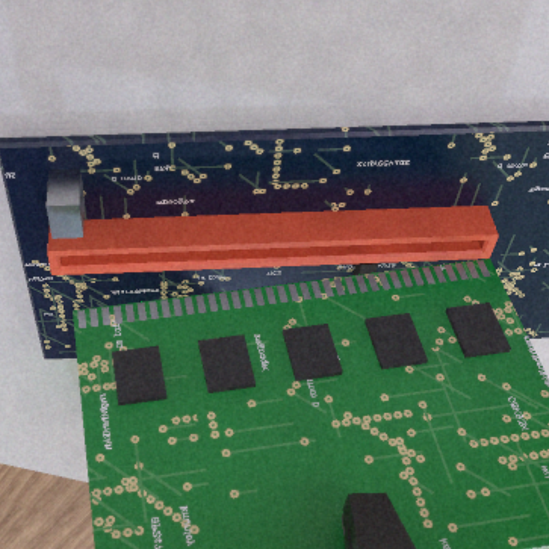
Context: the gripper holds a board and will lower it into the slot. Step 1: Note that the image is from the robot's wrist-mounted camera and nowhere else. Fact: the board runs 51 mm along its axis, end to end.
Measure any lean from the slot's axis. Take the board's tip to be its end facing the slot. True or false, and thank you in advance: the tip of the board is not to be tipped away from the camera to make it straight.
False
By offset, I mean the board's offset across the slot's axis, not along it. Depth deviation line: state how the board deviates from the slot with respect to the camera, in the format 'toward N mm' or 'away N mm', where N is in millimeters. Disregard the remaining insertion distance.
away 2 mm
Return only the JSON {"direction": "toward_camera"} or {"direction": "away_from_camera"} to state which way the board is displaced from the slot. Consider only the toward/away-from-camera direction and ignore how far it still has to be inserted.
{"direction": "away_from_camera"}
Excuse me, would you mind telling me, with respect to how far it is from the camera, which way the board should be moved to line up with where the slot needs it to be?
Nearer the camera
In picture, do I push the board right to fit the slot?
No
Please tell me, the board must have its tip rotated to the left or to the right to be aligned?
To the right.
